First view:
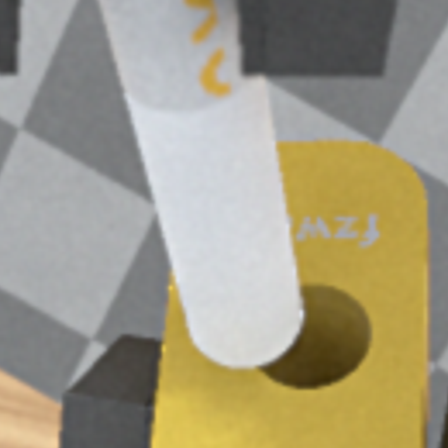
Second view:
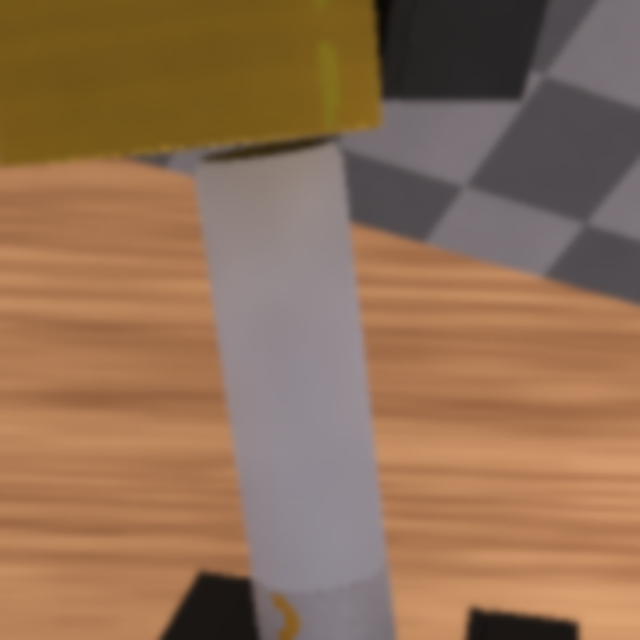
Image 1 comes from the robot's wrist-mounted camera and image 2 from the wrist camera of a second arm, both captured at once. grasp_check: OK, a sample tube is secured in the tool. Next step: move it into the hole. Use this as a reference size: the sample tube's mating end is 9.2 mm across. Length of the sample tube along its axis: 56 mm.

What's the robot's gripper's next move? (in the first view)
Tilt the sample tube's tail end 6° nearer to the camera, pivoting on its tip. Shift the sample tube 4.8 mm to the right and 1.6 mm nearer to the camera. Then slide it straight in.
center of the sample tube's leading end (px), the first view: [247, 326]
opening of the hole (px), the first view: [309, 335]
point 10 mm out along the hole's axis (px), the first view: [299, 263]
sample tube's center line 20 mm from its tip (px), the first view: [208, 146]
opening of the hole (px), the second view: [183, 149]
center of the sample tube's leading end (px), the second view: [265, 149]
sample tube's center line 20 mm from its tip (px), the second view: [305, 457]
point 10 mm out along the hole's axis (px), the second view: [200, 311]
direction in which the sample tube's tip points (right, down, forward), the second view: [-0.14, -0.93, -0.34]
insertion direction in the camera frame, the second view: [-0.11, -0.96, -0.24]
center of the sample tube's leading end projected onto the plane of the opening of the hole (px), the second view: [264, 140]
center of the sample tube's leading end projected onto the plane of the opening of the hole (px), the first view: [248, 330]
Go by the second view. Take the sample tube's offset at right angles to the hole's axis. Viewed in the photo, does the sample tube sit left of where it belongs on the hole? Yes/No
No
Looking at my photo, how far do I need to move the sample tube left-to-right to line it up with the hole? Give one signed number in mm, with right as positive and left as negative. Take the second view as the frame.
-5.1 mm
